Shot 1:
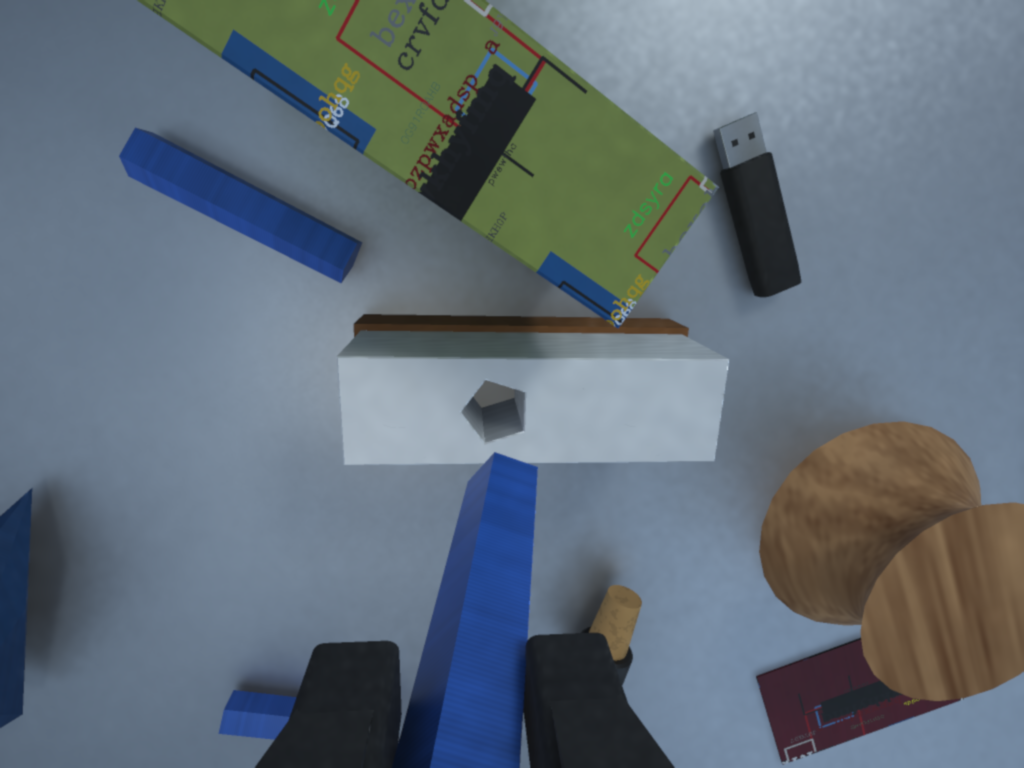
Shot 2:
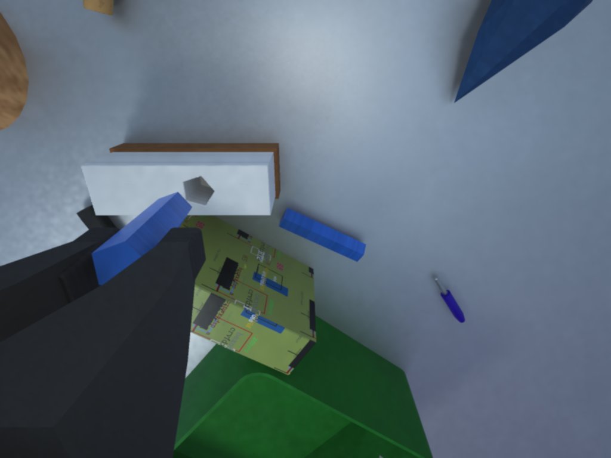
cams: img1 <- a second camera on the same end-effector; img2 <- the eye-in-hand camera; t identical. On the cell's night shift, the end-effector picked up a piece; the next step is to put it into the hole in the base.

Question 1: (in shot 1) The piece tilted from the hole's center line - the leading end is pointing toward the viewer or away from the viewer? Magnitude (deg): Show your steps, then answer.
Leading end at (505, 484)
50 mm back along its center line: (466, 741)
If it were straight, that would be at (539, 700)
The difference has a component of 35.2 px away from the viewer
At about 7.16 px/mm, that's 35.2 / 7.16 = 4.9 mm
Its back end leans asin(4.9 / 50) = 6° that way, so its leading end points toward the viewer
Final answer: 6 degrees toward
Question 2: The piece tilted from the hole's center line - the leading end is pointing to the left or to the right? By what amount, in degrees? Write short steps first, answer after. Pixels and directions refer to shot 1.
Leading end at (505, 484)
50 mm back along its center line: (466, 741)
If it were straight, that would be at (539, 700)
The difference has a component of 80.4 px to the left
At about 9.27 px/mm, that's 80.4 / 9.27 = 8.7 mm
Its back end leans asin(8.7 / 50) = 10° that way, so its leading end points to the right
Final answer: 10 degrees right
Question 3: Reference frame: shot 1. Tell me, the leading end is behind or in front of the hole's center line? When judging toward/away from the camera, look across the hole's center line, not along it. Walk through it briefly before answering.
Shot 1: leading end at (505, 484), hole at (496, 412)
Shot 2: leading end at (174, 207), hole at (198, 191)
Let g be the gap along the axis, d the offset away from shot 1's camera, and s the offset to the right in shot 1
s ≈ -0.4 mm
In shot 1 it looks 14.0 mm out along the axis: 0.34 g + 0.94 d = 14.0
In shot 2 it looks 12.0 mm out along the axis: 0.44 g - 0.51 d + 0.74 s = 12.0
Solving: g = 31.9 mm, d = 3.4 mm
Final answer: behind
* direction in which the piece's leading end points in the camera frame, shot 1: [0.07, -0.40, 0.91]
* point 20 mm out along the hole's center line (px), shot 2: (185, 205)
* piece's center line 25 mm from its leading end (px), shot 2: (159, 224)
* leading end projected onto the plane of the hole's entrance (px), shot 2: (196, 185)
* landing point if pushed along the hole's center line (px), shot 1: (496, 425)
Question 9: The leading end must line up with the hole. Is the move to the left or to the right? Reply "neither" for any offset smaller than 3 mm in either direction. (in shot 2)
neither
